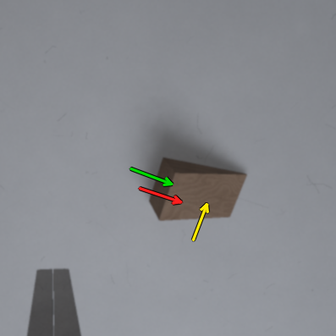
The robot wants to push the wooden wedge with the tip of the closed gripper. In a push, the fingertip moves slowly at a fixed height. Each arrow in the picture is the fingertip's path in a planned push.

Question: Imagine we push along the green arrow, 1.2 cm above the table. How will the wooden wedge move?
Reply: It slides along with almost no turn.
